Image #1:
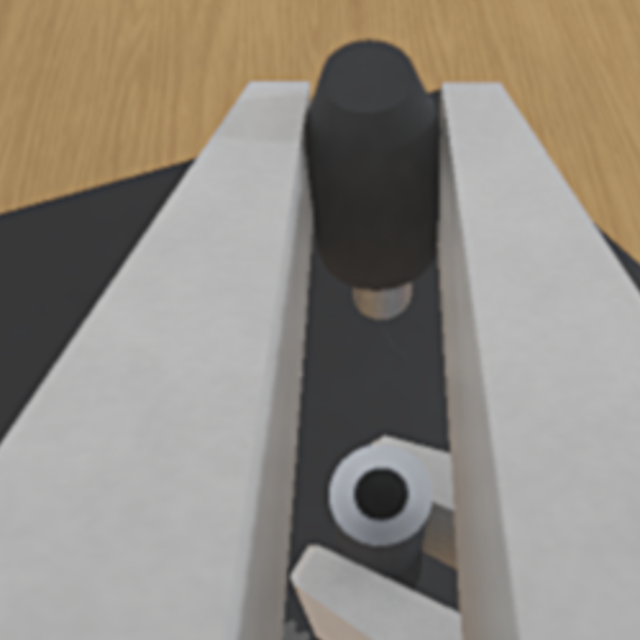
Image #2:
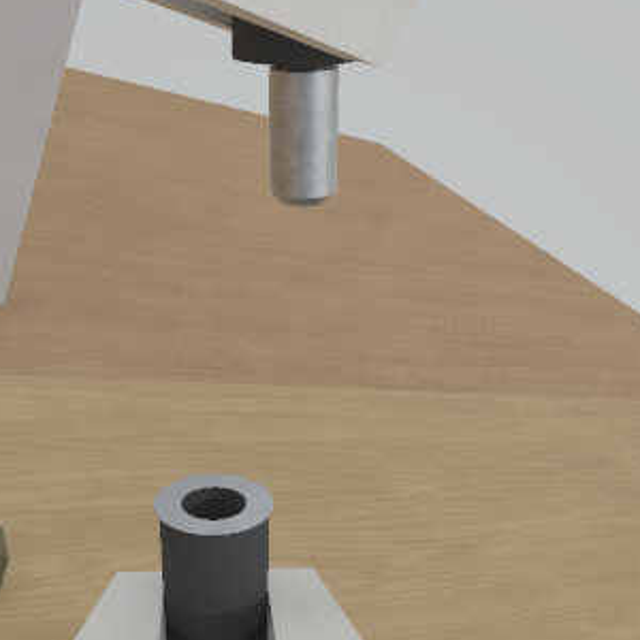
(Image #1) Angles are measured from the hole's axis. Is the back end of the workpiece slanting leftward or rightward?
It slants leftward.

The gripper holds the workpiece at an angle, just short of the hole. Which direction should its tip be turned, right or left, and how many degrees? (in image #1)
Left, 2 degrees

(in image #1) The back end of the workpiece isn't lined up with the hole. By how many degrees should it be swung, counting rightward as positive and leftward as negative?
+2°

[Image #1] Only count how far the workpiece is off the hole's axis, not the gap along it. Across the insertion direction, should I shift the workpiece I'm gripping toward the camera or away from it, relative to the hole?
I should shift it toward the camera.

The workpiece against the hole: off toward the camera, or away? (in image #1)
away
